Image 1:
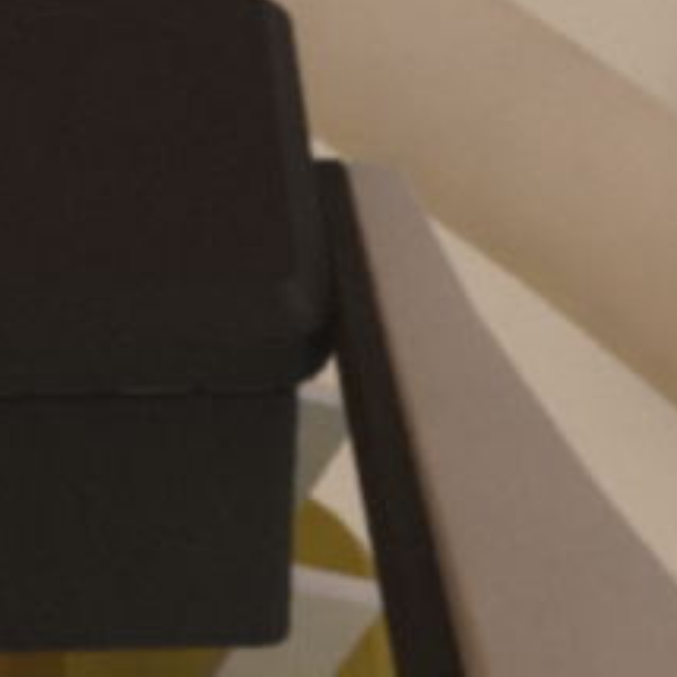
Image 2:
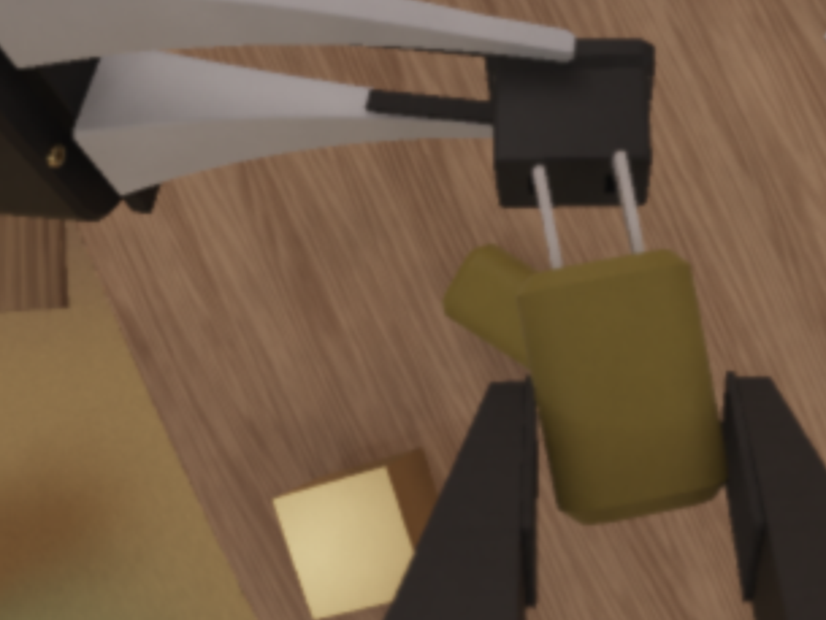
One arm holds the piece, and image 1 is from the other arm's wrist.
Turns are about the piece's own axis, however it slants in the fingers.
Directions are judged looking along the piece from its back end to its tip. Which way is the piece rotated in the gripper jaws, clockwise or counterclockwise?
Clockwise

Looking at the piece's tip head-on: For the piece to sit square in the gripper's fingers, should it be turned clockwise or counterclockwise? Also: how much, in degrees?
2 degrees clockwise
